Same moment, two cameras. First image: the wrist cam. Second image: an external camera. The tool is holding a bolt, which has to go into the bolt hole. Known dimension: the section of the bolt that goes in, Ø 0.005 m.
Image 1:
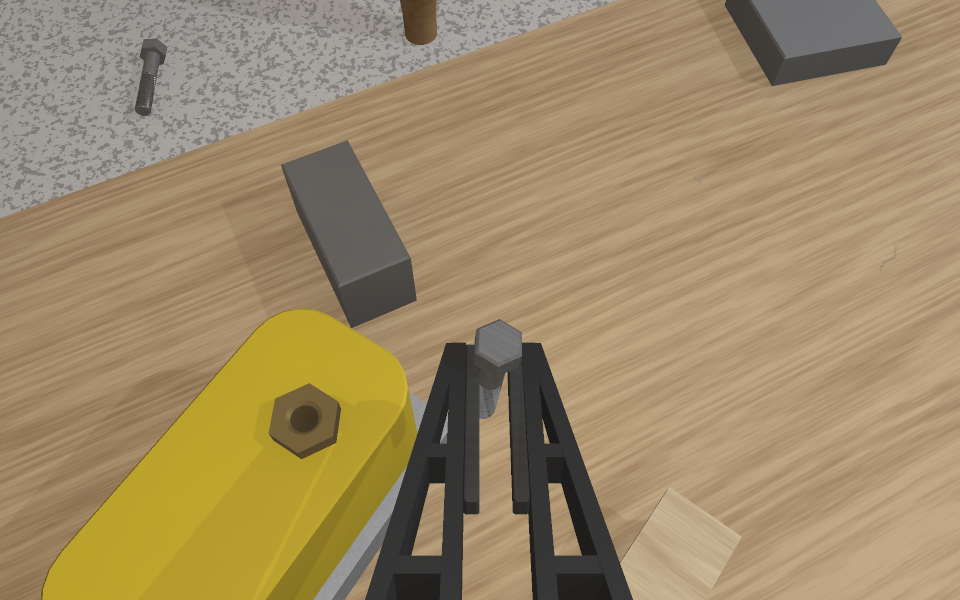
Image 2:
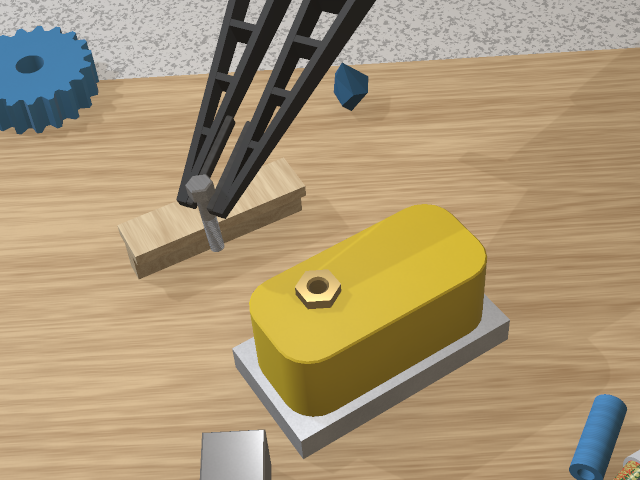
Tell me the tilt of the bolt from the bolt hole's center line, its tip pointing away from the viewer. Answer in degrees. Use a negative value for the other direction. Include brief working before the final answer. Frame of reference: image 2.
Tip at [217, 247]
30 mm back along its center line: [198, 182]
If it were straight, that would be at [205, 184]
The difference has a component of 3.1 px away from the viewer
At about 2.22 px/mm, that's 3.1 / 2.22 = 1.4 mm
Its top leans asin(1.4 / 30) = 3° that way, so its tip points toward the viewer
Final answer: -3
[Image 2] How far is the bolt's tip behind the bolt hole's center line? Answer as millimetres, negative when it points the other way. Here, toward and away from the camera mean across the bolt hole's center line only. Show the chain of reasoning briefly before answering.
Image 2: tip at [217, 247], bolt hole at [317, 285]
Image 1: tip at [483, 407], bolt hole at [303, 417]
Let g be the gap along the axis, d the offset away from image 2's camera, and s the offset to the right in image 2
s ≈ -31.3 mm
In image 2 it looks 15.8 mm out along the axis: 0.64 g + 0.77 d + 0.05 s = 15.8
In image 1 it looks -15.9 mm out along the axis: 0.41 g - 0.91 d - 0.01 s = -15.9
Solving: g = 3.7 mm, d = 19.5 mm
Final answer: 19.5
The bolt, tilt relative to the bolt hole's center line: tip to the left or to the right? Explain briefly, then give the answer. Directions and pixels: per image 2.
Tip at [217, 247]
30 mm back along its center line: [198, 182]
If it were straight, that would be at [205, 184]
The difference has a component of 6.9 px to the left
At about 3.16 px/mm, that's 6.9 / 3.16 = 2.2 mm
Its top leans asin(2.2 / 30) = 4° that way, so its tip points to the right
Final answer: Right
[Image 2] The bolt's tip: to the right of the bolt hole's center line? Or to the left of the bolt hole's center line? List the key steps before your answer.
Tip at [217, 247], bolt hole at [317, 285]
Gap along the axis ≈ 3.9 mm
Pushed straight in, it lands at [218, 254]
Its miss has a component of 93.7 px to the left
Scale that way ≈ 2.99 px/mm
Offset = 93.7 / 2.99 = 31.3 mm
Final answer: Left
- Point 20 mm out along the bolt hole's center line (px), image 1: [282, 377]
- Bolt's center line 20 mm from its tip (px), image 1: [493, 366]
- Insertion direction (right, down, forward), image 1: [0.00, 0.49, 0.87]
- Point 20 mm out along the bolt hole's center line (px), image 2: [314, 245]
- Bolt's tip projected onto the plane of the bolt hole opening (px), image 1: [483, 414]
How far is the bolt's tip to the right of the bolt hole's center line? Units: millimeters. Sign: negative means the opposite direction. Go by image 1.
35.4
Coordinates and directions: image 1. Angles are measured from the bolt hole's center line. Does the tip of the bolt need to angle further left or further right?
Further right
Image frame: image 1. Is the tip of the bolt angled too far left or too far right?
Too far left
